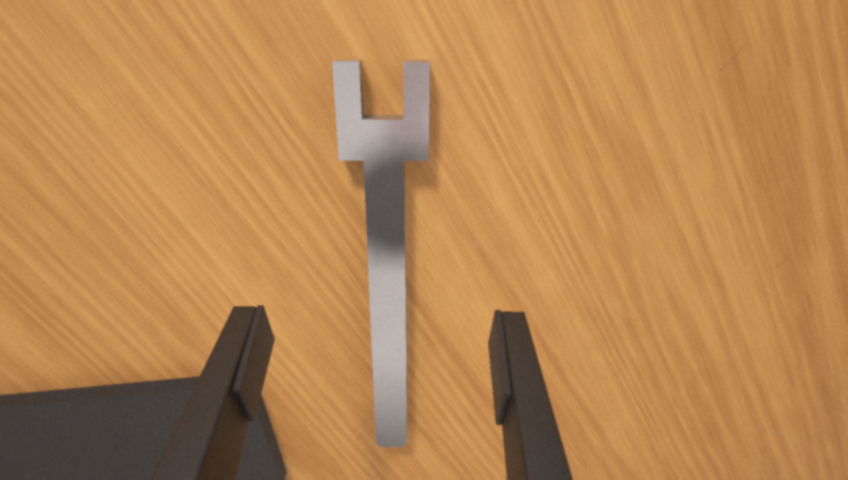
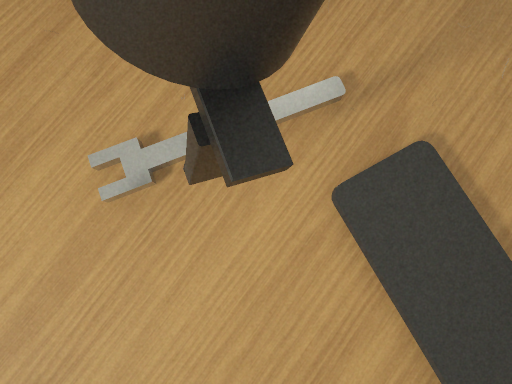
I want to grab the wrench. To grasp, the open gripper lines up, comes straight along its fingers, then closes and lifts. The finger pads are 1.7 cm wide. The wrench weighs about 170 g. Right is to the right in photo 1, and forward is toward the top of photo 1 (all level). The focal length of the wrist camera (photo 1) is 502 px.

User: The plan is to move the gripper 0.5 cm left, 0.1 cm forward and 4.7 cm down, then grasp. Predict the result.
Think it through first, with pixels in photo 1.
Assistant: Open fingertips: (291, 245) and (462, 249)
Their height above the table: 0.6 cm
Way in: clear.
The fingers overlap it by 0.5 cm from their tips.
Width at the pads: 1.4 cm
Once gripped, the pads press on it head-on.
Weight: about 170 g
Center of mass: (387, 267)
The pads can hold that.
Answer: It's held firmly, and lifts cleanly.

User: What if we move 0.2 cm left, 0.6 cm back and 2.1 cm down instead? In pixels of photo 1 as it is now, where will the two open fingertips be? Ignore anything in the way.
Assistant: (283, 299) and (475, 303)

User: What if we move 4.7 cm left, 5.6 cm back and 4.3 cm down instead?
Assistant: (202, 374) and (357, 377)

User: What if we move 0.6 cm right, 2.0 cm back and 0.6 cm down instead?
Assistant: (302, 363) and (503, 367)
